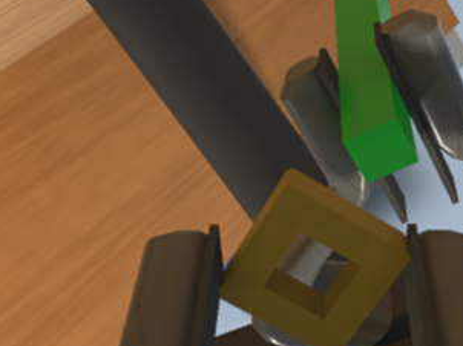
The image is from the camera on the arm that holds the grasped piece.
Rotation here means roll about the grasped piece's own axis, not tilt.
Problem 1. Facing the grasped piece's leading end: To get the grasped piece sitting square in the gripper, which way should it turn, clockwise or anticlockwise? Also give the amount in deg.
32° clockwise

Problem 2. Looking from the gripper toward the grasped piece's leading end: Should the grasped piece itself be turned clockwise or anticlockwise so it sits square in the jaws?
Anticlockwise

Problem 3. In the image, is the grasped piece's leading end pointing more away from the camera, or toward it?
Away
